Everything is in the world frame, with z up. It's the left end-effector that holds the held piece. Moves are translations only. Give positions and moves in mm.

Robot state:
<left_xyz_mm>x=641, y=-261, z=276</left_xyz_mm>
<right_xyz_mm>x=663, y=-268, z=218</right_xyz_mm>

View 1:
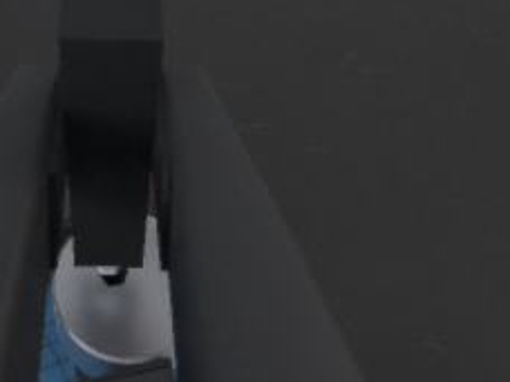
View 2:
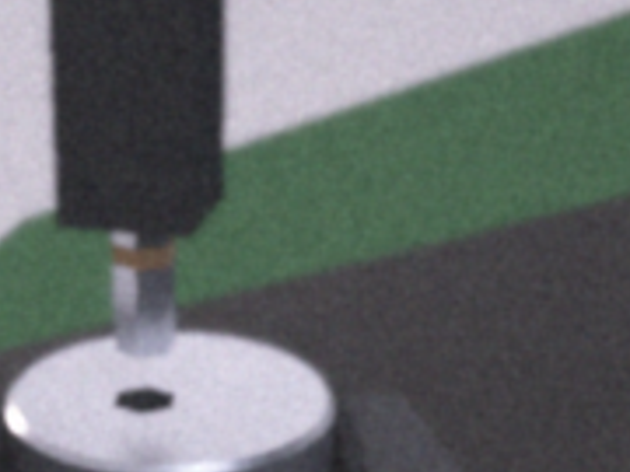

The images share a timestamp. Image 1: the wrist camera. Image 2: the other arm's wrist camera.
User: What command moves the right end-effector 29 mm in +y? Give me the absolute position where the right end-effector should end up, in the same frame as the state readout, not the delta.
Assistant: x=663, y=-239, z=218
